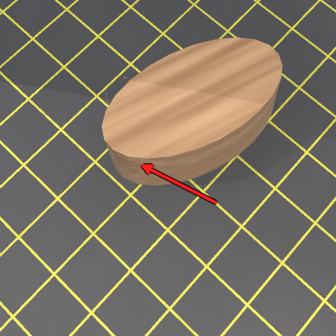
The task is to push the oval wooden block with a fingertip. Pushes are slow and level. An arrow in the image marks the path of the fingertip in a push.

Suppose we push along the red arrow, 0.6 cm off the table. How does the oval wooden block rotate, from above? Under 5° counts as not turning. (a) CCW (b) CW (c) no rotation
b
